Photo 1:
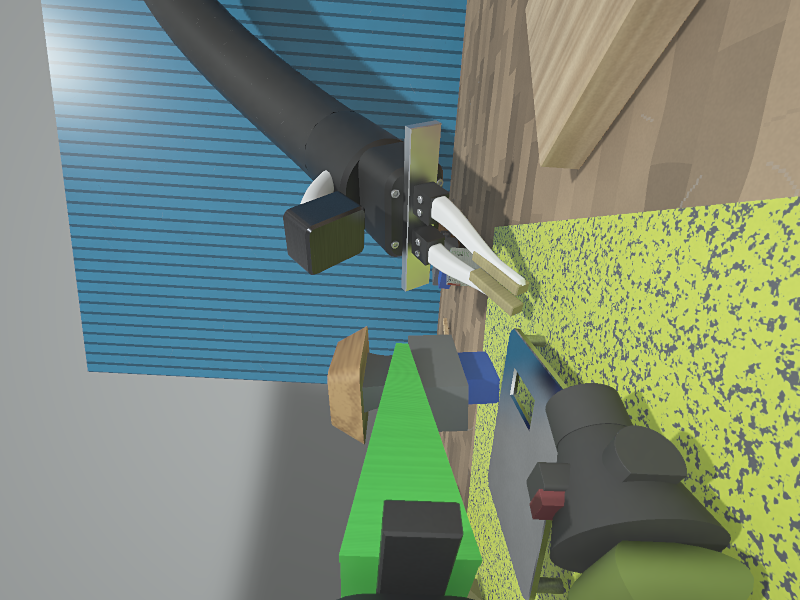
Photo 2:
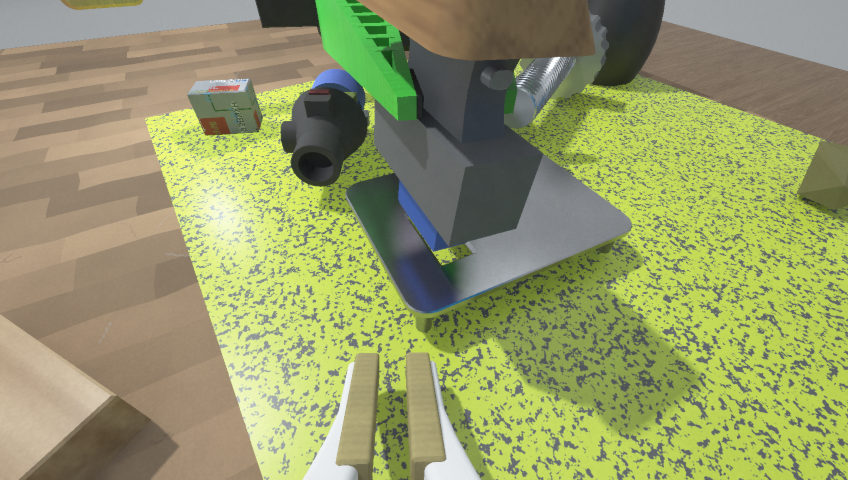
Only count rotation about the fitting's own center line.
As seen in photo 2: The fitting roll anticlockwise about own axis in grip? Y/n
Yes
